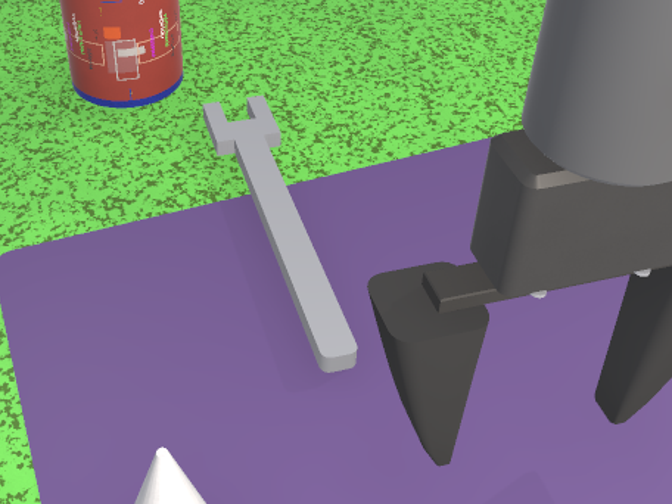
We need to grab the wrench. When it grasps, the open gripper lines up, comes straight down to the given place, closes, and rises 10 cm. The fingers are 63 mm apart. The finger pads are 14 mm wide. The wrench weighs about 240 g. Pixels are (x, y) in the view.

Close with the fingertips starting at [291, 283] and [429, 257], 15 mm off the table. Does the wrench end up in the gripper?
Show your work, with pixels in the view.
Way in: clear.
Between the pads: nothing. They close 6 mm short of it.
Answer: No
